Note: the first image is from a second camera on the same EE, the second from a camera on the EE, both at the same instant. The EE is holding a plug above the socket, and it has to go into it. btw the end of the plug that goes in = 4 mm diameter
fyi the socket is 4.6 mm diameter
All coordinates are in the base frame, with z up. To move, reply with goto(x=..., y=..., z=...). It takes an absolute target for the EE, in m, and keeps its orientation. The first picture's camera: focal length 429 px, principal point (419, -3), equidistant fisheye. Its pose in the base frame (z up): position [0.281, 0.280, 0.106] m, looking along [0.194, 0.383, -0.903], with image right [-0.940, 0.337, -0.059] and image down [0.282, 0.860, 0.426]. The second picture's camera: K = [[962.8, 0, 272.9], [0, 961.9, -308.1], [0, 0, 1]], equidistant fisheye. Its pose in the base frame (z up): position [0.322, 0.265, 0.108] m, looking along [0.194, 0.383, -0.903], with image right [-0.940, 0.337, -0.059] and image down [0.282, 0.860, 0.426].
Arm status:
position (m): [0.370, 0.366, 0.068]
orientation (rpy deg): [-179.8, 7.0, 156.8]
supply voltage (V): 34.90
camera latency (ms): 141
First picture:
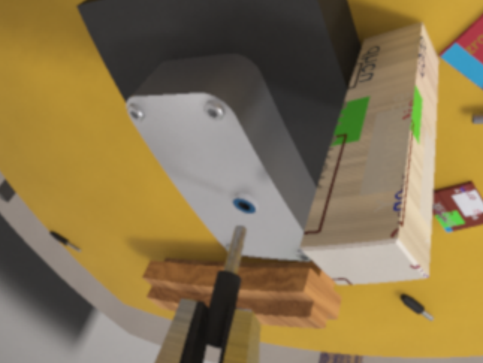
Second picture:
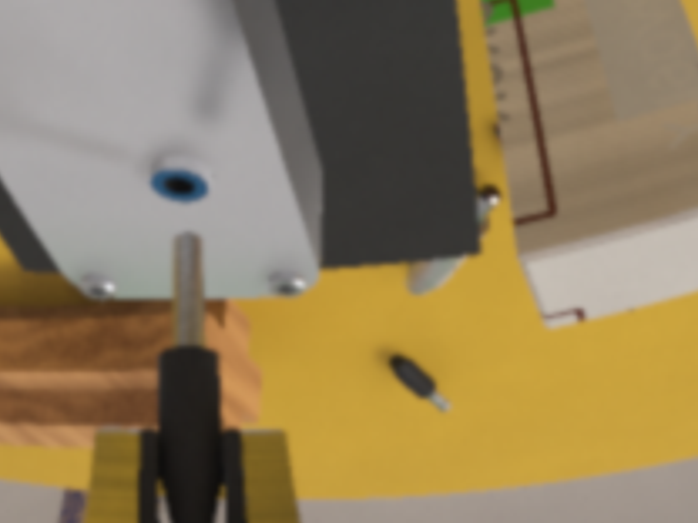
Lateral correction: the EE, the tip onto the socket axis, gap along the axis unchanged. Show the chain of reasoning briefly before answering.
Now at [0.370, 0.366, 0.068]
Move by [0.002, -0.001, 0.000]
x: 0.370 + 0.002 = 0.372
y: 0.366 - 0.001 = 0.365
z: 0.068 + 0.000 = 0.068
Answer: goto(x=0.372, y=0.365, z=0.068)
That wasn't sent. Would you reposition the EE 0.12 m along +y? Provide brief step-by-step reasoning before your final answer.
Now at [0.370, 0.366, 0.068]
Move by [0.000, 0.120, 0.000]
x: 0.370 + 0.000 = 0.370
y: 0.366 + 0.120 = 0.486
z: 0.068 + 0.000 = 0.068
Answer: goto(x=0.370, y=0.486, z=0.068)
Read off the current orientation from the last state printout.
[-179.8, 7.0, 156.8]
